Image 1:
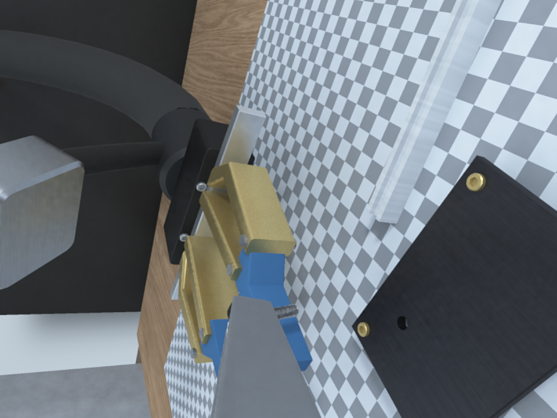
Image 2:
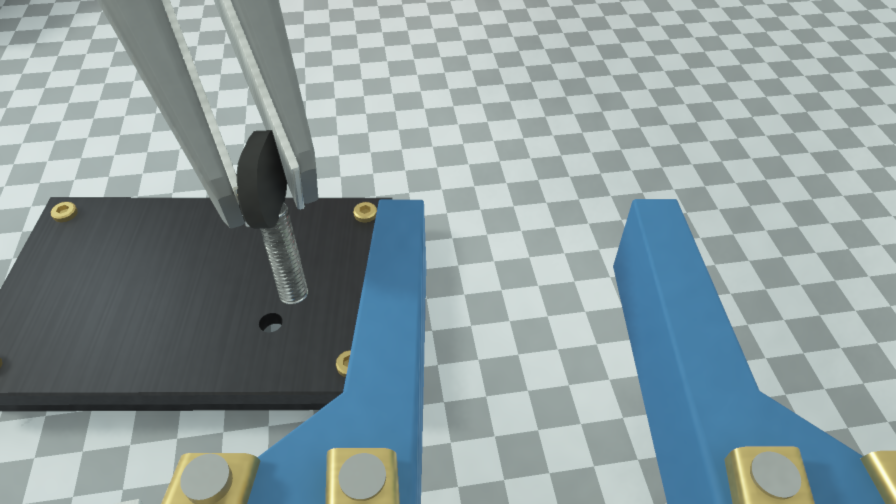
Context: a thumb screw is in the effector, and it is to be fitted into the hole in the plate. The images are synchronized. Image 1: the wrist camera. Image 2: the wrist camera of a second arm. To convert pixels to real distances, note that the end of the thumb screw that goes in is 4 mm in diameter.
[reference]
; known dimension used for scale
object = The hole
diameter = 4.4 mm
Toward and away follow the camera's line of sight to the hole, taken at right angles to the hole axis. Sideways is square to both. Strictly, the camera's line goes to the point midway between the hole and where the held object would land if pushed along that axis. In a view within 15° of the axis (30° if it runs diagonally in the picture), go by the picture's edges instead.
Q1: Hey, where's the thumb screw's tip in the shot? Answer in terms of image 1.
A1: (294, 310)

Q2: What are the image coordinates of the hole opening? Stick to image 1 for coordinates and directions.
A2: (402, 323)

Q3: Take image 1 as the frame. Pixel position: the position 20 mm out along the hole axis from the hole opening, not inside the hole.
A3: (353, 325)

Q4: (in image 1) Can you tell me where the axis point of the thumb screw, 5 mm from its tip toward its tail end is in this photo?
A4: (282, 312)

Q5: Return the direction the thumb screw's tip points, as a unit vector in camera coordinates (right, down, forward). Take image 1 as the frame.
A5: [0.78, 0.03, 0.63]

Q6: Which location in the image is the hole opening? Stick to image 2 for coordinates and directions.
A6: (270, 322)

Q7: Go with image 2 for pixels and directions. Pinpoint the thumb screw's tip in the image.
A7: (294, 294)

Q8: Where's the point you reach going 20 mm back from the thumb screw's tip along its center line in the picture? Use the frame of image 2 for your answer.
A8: (261, 171)

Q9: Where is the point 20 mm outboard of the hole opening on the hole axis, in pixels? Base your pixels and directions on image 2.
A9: (246, 253)

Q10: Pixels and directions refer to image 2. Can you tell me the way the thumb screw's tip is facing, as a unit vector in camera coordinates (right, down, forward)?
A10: [0.05, 0.78, 0.62]

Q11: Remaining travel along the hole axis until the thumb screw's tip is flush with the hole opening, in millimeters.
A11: 28.8 mm

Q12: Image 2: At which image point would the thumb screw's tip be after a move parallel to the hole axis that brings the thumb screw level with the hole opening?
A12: (322, 394)

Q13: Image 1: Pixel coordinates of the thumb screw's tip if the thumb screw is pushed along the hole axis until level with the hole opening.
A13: (362, 308)

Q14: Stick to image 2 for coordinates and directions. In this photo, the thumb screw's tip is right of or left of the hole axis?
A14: right

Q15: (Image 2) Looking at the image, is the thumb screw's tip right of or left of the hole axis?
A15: right

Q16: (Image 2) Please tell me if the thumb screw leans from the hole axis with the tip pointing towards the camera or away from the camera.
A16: towards

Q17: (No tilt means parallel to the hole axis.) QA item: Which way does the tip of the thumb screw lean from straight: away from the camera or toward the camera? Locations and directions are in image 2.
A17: The tip leans 11° toward the camera.

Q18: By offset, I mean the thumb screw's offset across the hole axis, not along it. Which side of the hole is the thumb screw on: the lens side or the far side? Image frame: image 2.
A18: the lens side

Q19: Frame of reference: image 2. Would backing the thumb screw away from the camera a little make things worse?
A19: No

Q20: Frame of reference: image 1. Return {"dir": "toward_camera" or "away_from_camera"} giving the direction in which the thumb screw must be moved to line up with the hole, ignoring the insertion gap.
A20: {"dir": "toward_camera"}

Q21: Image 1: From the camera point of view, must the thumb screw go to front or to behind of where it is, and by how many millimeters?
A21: To front, 18.0 mm

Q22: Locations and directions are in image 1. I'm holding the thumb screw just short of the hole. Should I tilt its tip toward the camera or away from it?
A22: Toward the camera.
